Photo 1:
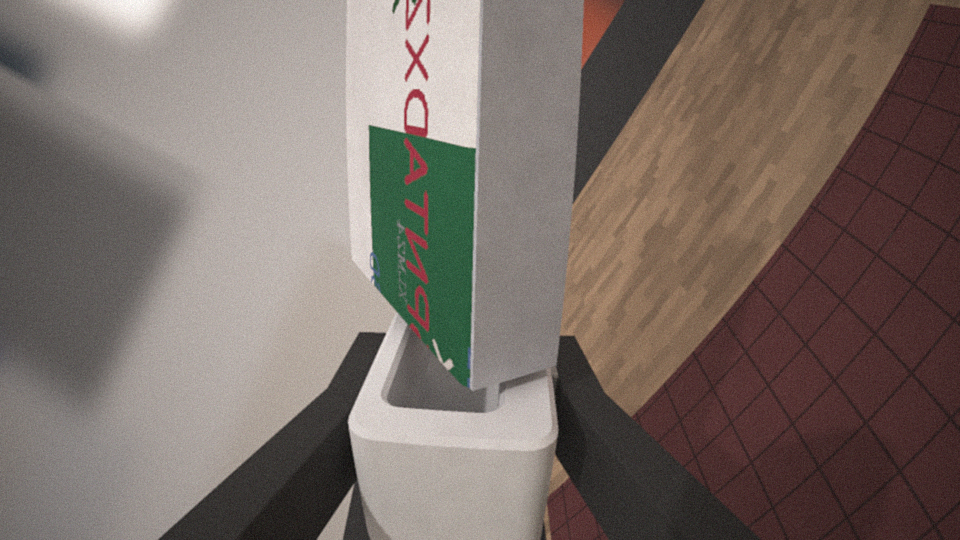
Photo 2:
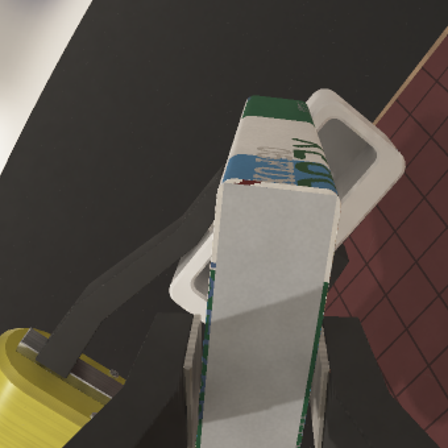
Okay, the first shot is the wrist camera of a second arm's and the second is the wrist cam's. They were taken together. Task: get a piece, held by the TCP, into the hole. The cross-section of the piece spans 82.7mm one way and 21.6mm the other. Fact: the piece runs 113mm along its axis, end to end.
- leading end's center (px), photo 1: [430, 299]
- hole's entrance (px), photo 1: [460, 310]
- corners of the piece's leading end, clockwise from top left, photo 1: [349, 256], [410, 247], [560, 364], [467, 392]
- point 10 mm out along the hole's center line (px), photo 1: [460, 275]
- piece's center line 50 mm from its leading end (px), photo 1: [430, 102]
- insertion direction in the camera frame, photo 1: [-0.03, 0.93, 0.37]
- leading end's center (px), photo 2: [264, 213]
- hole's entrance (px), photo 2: [282, 222]
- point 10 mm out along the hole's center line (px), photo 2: [282, 232]
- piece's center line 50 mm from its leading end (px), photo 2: [261, 266]
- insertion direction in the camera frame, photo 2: [0.03, -0.34, 0.94]
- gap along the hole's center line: 3.0 mm
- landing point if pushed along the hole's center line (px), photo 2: [264, 210]
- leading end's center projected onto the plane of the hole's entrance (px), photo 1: [430, 309]

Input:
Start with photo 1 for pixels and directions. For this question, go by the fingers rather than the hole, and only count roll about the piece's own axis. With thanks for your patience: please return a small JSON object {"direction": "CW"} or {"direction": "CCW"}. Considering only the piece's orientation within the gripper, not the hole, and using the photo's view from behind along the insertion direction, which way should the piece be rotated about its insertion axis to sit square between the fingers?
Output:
{"direction": "CCW"}

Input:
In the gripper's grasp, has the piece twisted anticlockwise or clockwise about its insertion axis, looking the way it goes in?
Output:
Clockwise

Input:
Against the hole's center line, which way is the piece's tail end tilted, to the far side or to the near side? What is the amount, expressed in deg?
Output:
far side, 1°

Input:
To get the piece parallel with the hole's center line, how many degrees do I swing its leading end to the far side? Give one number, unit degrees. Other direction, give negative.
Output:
1

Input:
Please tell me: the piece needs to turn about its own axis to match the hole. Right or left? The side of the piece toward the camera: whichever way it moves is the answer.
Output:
left

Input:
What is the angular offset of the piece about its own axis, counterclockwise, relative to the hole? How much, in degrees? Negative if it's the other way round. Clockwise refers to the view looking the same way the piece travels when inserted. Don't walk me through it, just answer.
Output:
32

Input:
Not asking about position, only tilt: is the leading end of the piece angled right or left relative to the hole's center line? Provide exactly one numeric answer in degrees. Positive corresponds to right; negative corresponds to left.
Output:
0
